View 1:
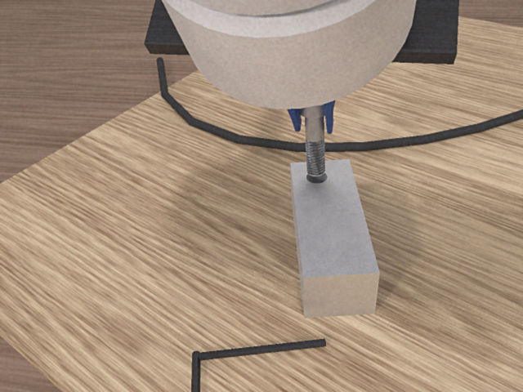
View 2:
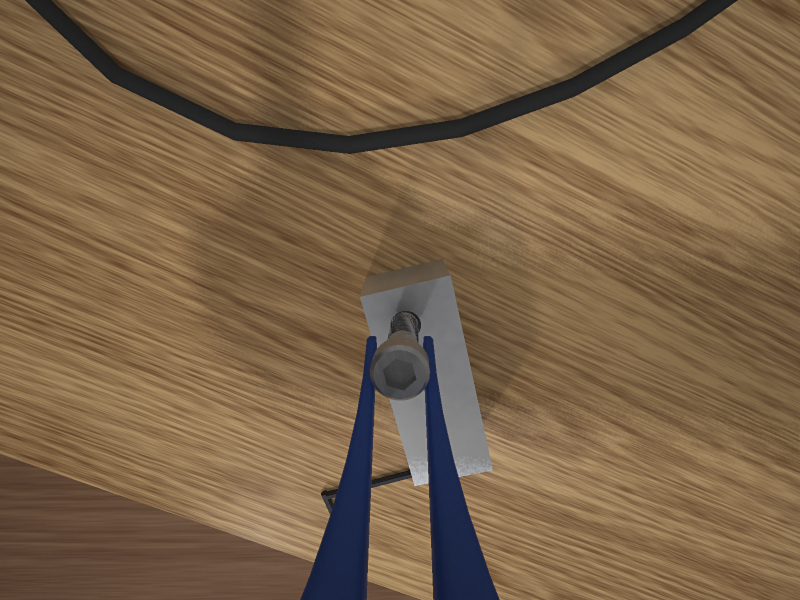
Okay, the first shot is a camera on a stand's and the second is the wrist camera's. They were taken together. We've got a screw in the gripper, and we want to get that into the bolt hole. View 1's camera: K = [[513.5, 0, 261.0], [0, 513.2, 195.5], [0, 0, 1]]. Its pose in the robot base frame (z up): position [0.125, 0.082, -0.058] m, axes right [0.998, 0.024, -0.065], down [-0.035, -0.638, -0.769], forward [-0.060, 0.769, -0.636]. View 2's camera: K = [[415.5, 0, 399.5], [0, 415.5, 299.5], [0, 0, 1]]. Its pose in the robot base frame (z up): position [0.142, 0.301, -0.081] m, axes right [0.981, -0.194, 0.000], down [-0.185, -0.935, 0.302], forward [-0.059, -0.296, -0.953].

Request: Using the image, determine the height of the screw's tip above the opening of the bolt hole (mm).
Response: 2.1

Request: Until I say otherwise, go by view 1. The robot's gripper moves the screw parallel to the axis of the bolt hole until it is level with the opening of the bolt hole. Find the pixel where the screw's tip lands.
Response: (316, 175)

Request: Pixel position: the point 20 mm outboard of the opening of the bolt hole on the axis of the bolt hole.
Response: (316, 138)

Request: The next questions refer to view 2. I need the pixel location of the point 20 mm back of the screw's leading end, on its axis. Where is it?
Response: (402, 349)

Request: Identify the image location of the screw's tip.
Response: (404, 325)

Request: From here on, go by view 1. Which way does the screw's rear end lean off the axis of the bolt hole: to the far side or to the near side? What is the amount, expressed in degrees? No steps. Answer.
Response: 4° to the far side

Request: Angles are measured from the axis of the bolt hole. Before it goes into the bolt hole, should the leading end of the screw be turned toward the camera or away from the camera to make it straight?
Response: away

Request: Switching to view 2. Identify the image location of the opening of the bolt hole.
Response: (405, 325)

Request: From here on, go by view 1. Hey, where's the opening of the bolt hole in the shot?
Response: (316, 177)

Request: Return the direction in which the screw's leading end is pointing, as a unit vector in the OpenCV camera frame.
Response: [0.09, 0.81, 0.58]

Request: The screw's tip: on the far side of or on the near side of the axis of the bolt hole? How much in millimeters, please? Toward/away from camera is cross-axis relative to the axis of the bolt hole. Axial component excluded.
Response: 1.0 mm to the far side

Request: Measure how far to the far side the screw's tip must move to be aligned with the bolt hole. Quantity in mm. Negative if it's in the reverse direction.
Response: -1.0

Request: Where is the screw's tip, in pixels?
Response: (316, 171)

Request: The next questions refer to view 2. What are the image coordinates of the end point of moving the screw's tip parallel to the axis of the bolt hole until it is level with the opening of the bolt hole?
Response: (404, 322)

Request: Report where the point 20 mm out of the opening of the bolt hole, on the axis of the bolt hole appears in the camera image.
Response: (406, 354)

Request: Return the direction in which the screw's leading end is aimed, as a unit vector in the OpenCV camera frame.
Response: [0.04, -0.24, 0.97]

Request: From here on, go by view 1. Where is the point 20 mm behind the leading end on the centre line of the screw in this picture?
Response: (314, 130)

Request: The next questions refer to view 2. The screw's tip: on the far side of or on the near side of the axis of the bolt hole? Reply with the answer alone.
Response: Near side

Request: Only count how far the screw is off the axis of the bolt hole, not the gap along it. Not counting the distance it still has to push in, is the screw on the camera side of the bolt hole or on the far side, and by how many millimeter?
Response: On the camera side, 0.9 mm.

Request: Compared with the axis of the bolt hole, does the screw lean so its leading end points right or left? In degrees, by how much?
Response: 2° right

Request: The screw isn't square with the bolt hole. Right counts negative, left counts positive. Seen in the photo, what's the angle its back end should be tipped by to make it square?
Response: -2°
